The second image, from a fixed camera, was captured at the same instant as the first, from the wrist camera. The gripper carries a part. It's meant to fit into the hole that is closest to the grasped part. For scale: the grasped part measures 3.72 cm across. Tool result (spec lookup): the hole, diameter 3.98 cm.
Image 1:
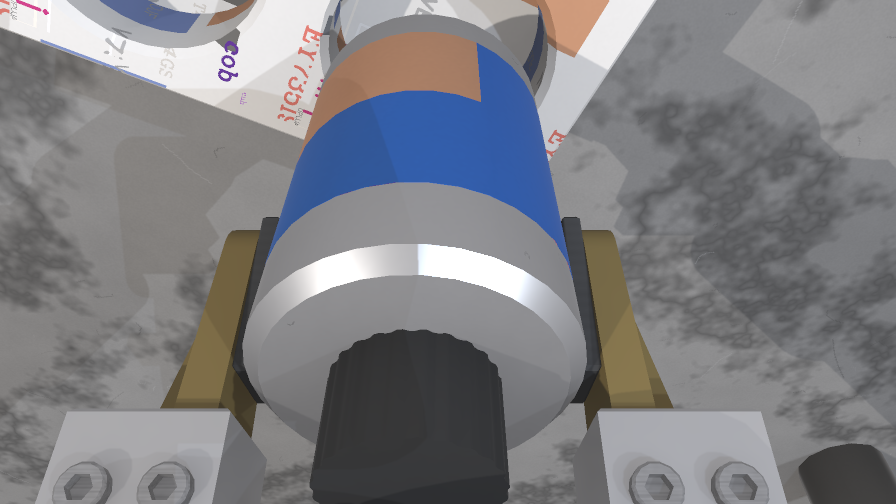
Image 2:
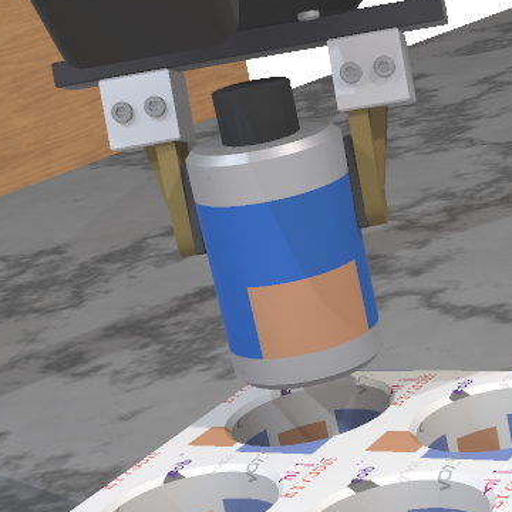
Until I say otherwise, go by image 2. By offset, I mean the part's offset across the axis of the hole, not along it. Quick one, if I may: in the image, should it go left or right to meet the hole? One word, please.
left
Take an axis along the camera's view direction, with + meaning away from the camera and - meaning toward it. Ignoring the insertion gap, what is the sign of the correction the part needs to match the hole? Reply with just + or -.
-
